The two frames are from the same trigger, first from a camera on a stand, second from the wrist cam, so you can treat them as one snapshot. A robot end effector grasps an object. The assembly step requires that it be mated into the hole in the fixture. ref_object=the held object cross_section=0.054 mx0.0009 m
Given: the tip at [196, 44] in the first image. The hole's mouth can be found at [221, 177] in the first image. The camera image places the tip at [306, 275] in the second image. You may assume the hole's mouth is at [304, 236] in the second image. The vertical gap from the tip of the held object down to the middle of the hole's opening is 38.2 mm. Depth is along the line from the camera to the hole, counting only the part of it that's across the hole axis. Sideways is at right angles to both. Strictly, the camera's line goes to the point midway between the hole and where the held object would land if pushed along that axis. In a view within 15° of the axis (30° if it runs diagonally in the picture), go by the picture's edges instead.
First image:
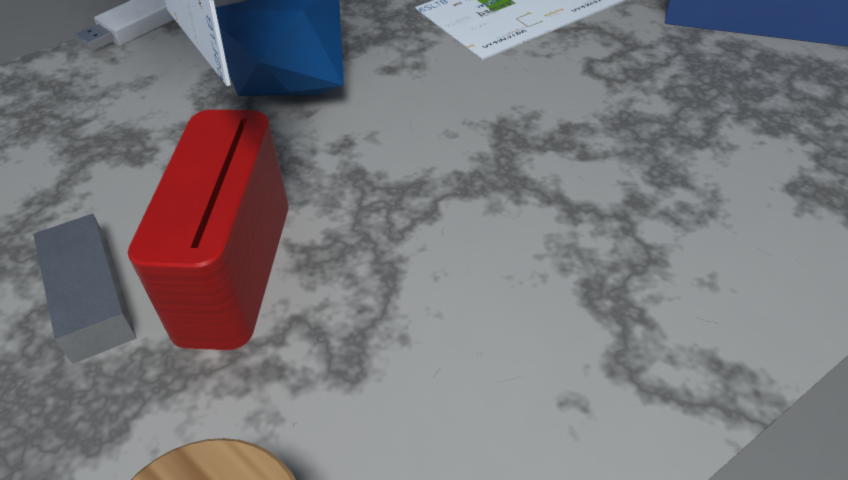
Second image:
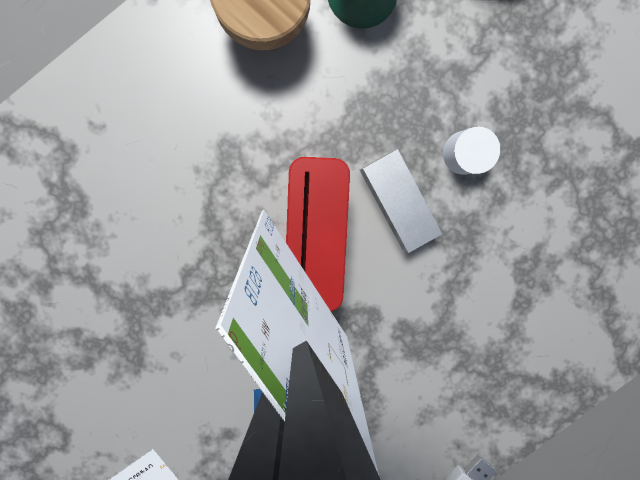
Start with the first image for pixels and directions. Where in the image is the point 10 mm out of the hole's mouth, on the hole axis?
[213, 151]
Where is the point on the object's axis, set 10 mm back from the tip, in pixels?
[187, 6]
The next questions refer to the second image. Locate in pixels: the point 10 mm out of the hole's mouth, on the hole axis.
[305, 239]
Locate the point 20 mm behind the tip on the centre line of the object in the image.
[307, 298]
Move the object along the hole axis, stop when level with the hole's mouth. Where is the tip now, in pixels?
[303, 258]
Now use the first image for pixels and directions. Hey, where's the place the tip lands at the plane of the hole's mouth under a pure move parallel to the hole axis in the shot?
[229, 156]
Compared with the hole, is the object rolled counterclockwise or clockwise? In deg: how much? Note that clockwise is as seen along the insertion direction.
34 degrees counterclockwise
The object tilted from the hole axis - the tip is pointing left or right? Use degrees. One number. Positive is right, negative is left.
-4
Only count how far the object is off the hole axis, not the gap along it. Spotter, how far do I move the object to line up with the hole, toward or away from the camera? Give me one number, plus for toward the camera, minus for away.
+8 mm
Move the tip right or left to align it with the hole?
left
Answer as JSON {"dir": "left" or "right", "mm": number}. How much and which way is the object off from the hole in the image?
{"dir": "right", "mm": 4}
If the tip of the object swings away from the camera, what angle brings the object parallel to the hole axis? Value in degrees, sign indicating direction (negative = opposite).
+7
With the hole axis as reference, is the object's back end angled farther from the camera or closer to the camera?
farther
